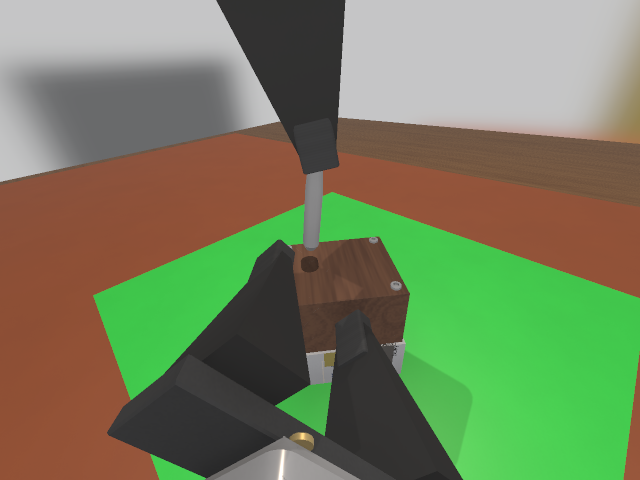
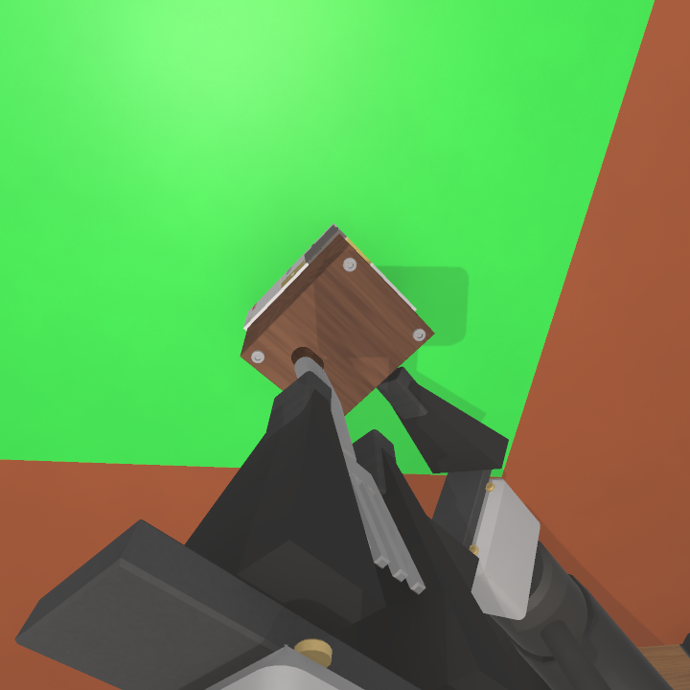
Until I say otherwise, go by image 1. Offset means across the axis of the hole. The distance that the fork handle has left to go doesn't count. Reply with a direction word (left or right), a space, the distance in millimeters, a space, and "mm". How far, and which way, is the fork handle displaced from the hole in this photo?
right 1 mm
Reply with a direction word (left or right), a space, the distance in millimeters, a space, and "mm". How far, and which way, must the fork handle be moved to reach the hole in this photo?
left 1 mm
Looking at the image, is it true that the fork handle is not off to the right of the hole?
No
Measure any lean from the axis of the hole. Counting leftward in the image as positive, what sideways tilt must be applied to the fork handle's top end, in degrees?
7.0°
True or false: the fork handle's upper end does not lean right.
false
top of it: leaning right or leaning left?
right
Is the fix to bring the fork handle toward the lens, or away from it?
Toward the lens, 1 mm.
